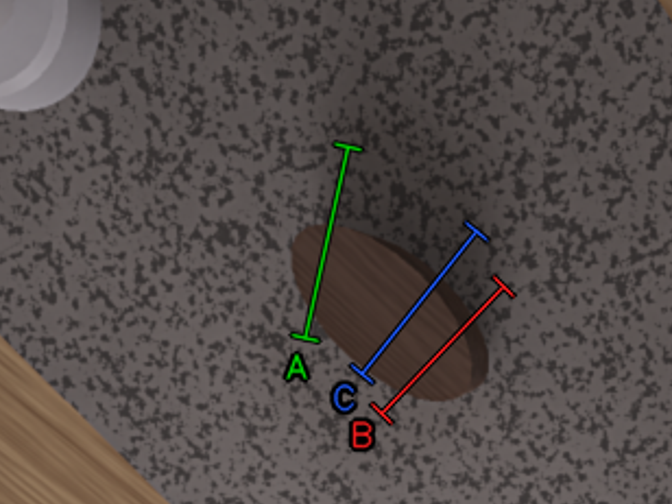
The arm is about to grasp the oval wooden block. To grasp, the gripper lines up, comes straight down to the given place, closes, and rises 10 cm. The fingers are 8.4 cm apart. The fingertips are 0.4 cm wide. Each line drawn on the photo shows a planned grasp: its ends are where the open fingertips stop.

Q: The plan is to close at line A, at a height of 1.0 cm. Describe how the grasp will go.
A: It slips out as the fingers close.
